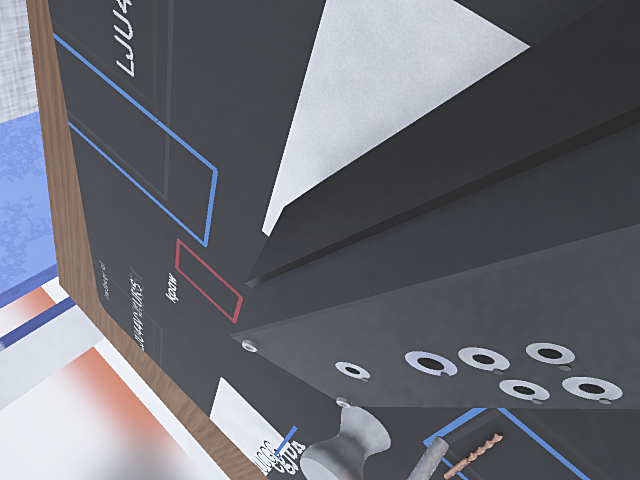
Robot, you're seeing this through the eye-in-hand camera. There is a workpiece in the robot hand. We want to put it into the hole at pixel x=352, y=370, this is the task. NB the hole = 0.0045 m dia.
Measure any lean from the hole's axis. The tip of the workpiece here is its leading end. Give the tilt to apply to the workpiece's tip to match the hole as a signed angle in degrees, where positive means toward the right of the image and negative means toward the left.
-20°
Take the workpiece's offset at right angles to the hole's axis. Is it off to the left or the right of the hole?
right
